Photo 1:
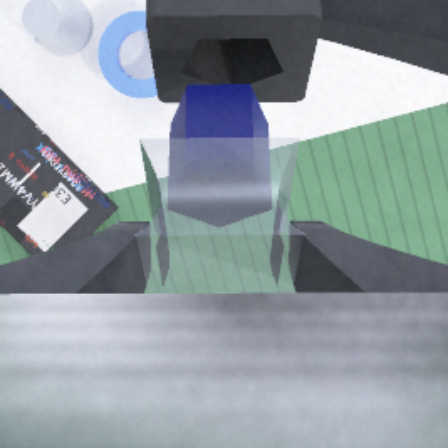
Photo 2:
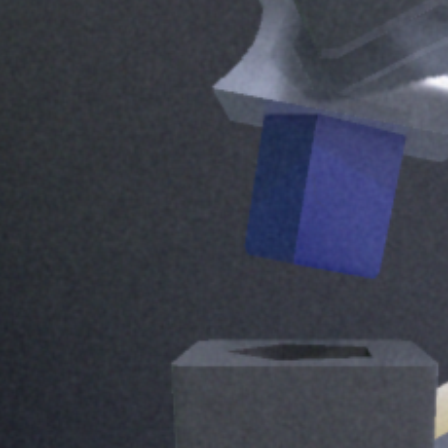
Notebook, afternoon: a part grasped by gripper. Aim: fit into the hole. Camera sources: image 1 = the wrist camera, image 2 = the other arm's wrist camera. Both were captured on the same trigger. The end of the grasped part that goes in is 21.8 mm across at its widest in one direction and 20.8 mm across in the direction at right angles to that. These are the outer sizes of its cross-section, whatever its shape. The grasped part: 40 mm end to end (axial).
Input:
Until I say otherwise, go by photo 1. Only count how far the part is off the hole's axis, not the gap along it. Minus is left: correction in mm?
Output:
3.0 mm
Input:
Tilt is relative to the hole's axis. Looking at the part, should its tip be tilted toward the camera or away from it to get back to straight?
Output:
toward
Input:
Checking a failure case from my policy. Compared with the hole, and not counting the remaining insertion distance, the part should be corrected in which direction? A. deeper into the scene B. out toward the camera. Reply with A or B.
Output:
A
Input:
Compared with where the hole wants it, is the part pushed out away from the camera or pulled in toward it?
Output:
Pulled in
